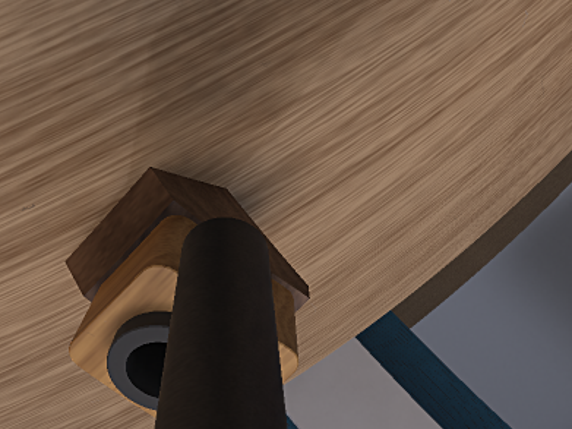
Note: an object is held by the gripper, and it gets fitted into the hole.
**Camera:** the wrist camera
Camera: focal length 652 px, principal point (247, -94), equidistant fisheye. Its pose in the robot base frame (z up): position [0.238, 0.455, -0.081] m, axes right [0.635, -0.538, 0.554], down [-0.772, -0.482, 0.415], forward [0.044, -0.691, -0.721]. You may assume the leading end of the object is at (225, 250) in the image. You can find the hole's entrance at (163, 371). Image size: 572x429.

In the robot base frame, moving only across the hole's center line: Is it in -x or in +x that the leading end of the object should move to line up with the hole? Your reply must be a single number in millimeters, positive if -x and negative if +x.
41.6
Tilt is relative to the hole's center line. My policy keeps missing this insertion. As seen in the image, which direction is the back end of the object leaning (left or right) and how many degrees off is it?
Right, 3 degrees
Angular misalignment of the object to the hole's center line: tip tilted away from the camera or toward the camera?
toward
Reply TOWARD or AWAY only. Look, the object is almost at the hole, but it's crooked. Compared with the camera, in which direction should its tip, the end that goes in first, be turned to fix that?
AWAY
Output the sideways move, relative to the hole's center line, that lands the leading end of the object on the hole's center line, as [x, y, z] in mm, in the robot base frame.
[-41.6, -8.7, 9.6]
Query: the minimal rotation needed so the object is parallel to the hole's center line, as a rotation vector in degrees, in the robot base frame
[-4, 1, -1]
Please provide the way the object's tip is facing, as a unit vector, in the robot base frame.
[0.02, -0.69, -0.73]
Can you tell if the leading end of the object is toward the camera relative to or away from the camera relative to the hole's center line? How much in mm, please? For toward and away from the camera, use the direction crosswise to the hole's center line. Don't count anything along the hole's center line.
toward, 42.8 mm
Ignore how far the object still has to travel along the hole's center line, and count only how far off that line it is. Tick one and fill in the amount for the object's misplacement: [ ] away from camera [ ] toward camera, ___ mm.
Toward camera, 42.8 mm
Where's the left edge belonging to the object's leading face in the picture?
(190, 244)
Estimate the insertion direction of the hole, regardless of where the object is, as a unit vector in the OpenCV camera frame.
[0.03, 0.08, 1.00]
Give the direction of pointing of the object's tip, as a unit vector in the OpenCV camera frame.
[-0.02, 0.02, 1.00]
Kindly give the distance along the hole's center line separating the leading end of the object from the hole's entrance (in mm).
6.7 mm
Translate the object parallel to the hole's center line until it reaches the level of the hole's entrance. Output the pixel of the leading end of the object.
(226, 238)
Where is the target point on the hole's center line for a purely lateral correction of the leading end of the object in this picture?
(159, 386)
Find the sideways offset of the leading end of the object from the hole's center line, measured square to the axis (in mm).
43.6 mm
